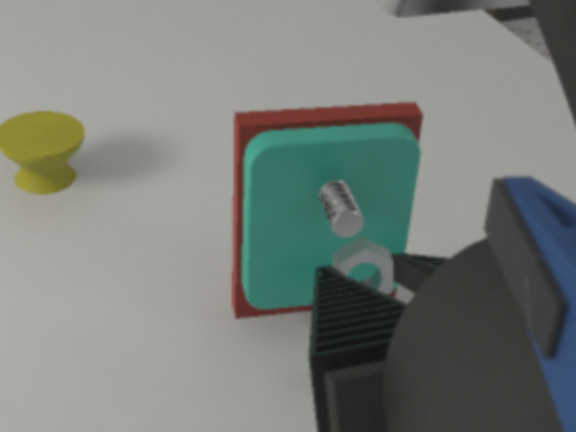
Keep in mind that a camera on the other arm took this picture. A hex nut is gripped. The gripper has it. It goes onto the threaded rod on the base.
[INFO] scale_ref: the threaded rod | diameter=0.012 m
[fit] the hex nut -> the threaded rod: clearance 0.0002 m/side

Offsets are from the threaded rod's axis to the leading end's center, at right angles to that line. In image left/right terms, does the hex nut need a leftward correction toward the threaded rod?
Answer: No
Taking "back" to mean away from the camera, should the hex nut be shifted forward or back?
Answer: forward
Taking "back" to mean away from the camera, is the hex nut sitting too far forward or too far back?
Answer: too far back
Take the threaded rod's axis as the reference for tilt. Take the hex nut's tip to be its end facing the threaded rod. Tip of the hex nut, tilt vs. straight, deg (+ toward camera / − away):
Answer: -14°
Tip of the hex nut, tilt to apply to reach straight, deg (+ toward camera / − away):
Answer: 14°
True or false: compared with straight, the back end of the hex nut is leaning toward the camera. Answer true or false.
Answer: true
